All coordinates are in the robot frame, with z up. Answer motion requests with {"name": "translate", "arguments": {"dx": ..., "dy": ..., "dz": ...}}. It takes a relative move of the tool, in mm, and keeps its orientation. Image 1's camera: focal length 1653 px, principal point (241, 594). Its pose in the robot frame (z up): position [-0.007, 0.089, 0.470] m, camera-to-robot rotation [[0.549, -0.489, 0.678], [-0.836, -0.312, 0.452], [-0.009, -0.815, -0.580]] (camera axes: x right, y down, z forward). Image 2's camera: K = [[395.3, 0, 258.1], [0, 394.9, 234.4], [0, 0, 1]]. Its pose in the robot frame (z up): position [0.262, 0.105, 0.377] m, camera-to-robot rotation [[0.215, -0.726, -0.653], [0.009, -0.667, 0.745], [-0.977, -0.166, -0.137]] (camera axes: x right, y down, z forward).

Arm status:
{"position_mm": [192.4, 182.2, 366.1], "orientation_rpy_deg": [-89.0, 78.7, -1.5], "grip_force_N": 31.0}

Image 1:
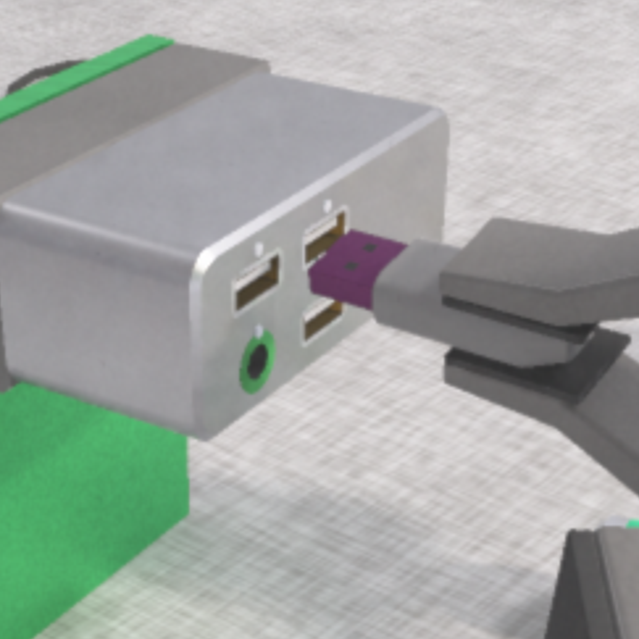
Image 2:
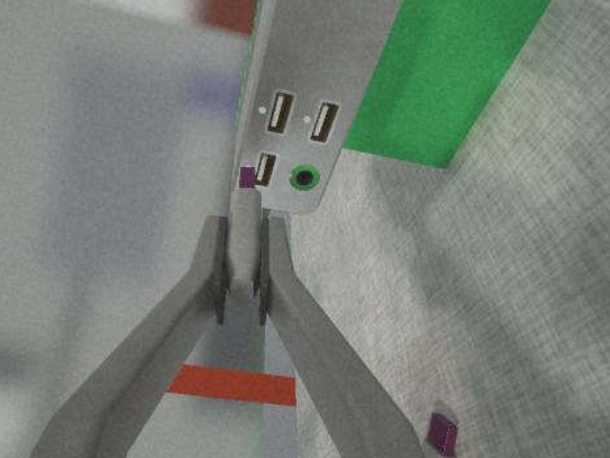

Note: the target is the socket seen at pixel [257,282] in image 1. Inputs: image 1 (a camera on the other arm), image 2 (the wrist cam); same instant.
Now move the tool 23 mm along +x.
{"name": "translate", "arguments": {"dx": 23.0, "dy": 0.0, "dz": 0.0}}
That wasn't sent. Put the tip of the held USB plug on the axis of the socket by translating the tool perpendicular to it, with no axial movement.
{"name": "translate", "arguments": {"dx": -1.9, "dy": 0.0, "dz": -5.8}}
